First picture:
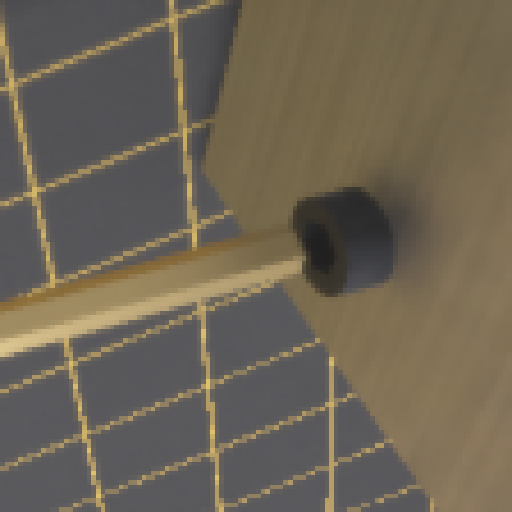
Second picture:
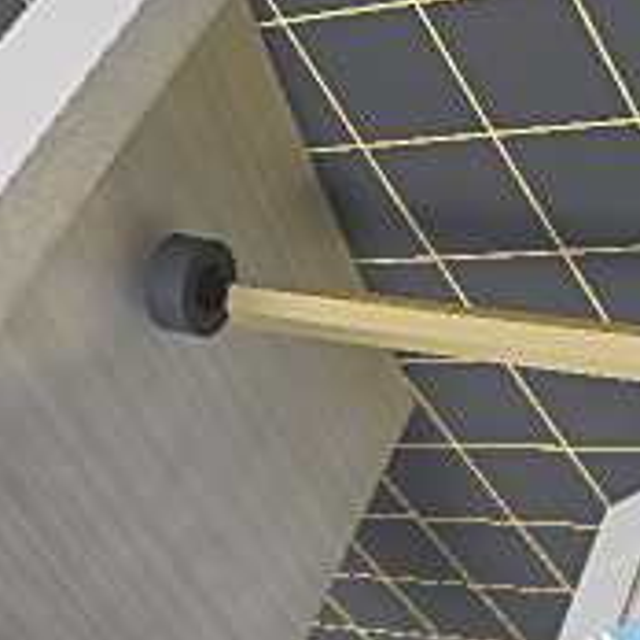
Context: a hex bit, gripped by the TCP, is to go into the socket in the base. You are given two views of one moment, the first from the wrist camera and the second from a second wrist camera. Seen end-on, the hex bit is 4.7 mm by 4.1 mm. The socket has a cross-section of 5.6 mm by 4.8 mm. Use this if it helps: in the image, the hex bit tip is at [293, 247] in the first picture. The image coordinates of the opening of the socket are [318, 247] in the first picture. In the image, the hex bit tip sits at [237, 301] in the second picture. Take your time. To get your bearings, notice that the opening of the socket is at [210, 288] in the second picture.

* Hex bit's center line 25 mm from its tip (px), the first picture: [37, 319]
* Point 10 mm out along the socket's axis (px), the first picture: [219, 271]
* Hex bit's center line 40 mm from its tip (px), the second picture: [613, 350]
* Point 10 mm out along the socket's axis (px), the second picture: [295, 304]
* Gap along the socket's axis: 3 mm
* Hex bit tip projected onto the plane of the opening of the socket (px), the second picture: [213, 296]
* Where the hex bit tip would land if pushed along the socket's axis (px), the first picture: [321, 240]

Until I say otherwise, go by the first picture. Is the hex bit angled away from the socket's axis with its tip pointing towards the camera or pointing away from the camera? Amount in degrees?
Towards, 2 deg

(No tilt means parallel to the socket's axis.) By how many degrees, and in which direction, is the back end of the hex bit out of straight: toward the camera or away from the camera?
2°, away from the camera

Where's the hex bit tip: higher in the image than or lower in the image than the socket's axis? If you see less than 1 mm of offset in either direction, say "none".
none

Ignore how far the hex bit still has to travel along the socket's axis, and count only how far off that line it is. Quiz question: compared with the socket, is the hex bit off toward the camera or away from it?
Toward it

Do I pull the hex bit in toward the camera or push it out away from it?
Push it out away from the camera, 1 mm.

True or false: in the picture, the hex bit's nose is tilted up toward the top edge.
True

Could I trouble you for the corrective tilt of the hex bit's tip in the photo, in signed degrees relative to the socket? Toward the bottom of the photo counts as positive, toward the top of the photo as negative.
+2°
